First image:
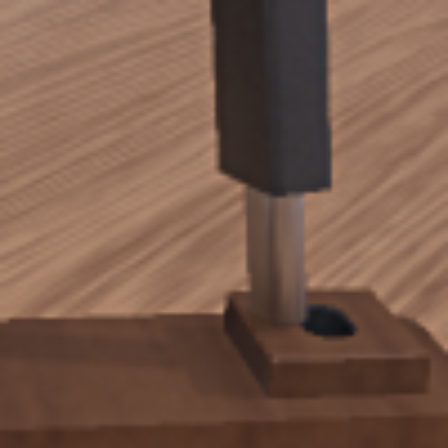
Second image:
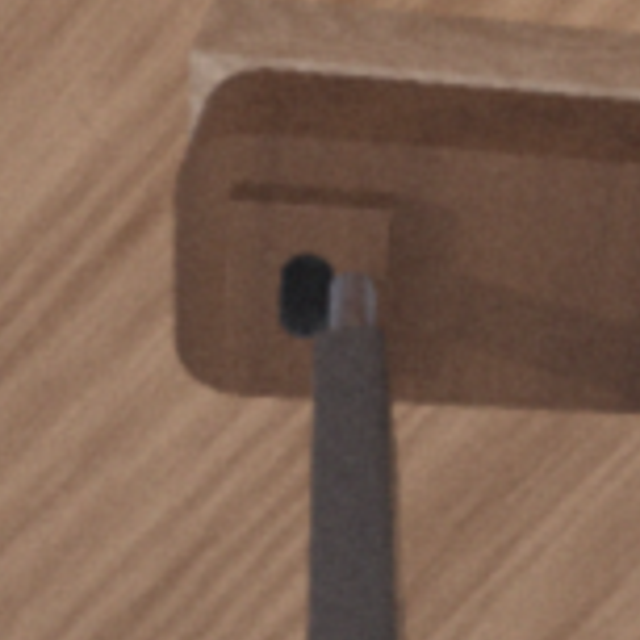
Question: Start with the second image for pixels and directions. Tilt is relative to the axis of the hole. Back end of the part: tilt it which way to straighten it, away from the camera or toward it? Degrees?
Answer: Toward the camera, 4°
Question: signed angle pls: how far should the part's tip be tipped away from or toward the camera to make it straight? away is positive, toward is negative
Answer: +4°
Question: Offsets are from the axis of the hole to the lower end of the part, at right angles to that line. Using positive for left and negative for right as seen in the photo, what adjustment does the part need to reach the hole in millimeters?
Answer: +5.4 mm
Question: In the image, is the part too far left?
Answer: No
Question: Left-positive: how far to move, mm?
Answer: 5.4 mm
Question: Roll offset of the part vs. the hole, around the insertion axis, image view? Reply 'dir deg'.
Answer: ccw 9
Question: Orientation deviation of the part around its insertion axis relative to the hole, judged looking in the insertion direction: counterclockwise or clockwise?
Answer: counterclockwise
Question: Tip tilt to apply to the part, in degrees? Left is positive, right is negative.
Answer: -5°
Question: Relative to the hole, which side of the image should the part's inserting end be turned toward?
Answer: Right
